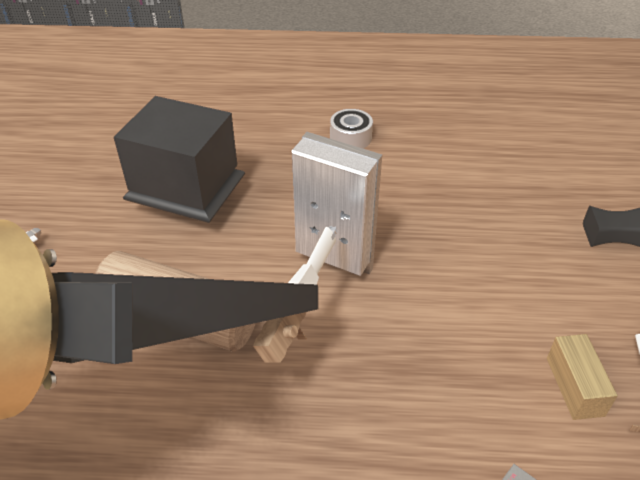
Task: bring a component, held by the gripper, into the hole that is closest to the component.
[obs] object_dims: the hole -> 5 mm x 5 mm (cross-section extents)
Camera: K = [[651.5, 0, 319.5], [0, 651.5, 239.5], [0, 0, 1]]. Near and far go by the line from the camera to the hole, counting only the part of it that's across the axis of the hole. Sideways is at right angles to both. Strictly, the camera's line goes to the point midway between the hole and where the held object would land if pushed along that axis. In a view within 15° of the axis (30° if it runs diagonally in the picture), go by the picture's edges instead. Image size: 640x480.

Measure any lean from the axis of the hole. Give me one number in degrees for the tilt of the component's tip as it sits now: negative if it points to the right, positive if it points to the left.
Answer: +6°
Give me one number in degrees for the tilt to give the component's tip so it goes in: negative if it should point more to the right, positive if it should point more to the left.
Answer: -6°
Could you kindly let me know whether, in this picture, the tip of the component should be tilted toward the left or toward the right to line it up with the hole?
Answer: The tip should be tilted toward the right.
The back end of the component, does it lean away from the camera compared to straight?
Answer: No
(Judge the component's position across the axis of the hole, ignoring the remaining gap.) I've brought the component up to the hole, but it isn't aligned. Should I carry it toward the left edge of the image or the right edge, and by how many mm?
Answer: The right edge, 0.9 mm
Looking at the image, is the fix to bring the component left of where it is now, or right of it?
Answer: The fix is to bring it right.
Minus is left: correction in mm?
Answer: 0.9 mm
